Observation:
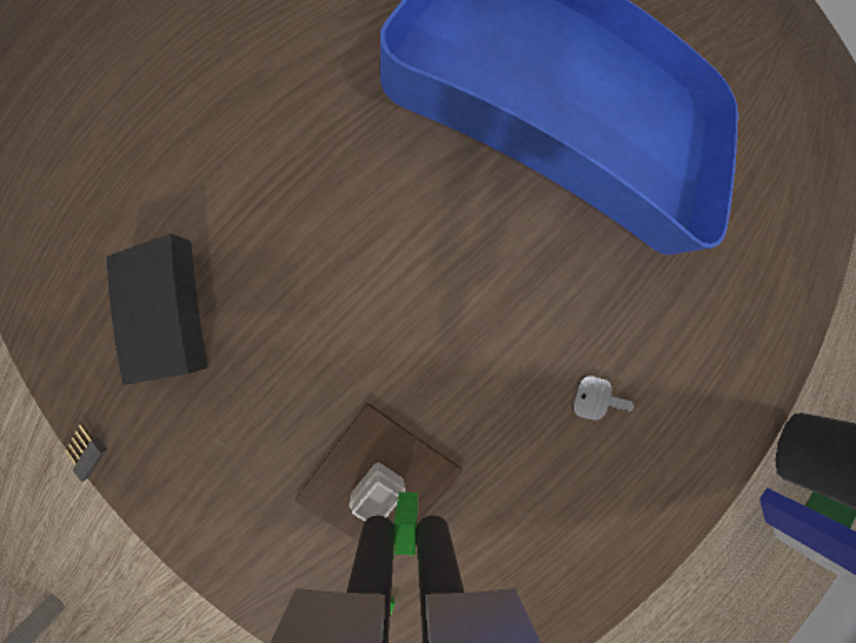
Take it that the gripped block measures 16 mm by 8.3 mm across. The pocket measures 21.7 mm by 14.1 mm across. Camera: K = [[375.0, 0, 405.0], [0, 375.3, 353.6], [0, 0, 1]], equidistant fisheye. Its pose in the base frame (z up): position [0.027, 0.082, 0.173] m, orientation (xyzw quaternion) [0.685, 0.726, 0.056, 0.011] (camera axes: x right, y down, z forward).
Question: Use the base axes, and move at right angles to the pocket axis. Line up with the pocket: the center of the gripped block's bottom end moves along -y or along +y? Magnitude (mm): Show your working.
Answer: Move right ≈ -15.6 mm, along [-0.09, 1.00, 0.00]
Move farther from the camera ≈ 15.2 mm, along [1.00, 0.09, 0.00]
y: -15.6 × 1.0 + 15.2 × 0.09 = -14.2 mm
Answer: 14.2 mm -y

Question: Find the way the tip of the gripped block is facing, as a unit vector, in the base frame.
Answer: [-0.01, 0.12, -0.99]

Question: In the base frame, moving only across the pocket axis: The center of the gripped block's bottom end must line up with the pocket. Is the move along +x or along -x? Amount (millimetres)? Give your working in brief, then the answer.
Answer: Move right ≈ -15.6 mm, along [-0.09, 1.00, 0.00]
Move farther from the camera ≈ 15.2 mm, along [1.00, 0.09, 0.00]
x: -15.6 × -0.09 + 15.2 × 1.0 = 16.6 mm
Answer: 16.6 mm +x

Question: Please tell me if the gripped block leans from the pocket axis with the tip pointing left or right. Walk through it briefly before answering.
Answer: Tip at [408, 506]
20 mm back along its center line: [405, 529]
If it were straight, that would be at [411, 529]
The difference has a component of 5.9 px left
At about 2.46 px/mm, that's 5.9 / 2.46 = 2.4 mm
Its rear end leans asin(2.4 / 20) = 7° that way, so its tip points right
Answer: right

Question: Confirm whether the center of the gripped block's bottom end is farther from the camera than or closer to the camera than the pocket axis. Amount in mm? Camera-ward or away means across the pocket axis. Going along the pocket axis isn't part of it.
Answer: 15.2 mm closer

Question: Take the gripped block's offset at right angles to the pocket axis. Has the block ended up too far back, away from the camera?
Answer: No

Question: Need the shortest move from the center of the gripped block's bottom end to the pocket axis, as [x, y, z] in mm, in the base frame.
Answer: [16.6, -14.1, 0.0]

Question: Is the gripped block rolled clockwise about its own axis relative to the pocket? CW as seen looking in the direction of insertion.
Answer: no

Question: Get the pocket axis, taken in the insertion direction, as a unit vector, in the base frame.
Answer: [0.00, 0.00, -1.00]
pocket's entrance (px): [376, 505]
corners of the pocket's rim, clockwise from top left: [378, 484], [399, 498], [375, 525], [354, 512]
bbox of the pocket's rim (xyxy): [354, 484, 399, 525]
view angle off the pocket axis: 29 degrees
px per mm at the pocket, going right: 1.8
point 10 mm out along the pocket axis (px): [376, 514]
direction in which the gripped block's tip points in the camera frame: [0.06, -0.10, 0.99]
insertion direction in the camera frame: [-0.06, -0.10, 0.99]
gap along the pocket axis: 30.4 mm
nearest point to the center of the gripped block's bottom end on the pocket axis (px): [376, 535]
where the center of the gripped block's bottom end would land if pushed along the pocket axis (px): [404, 479]
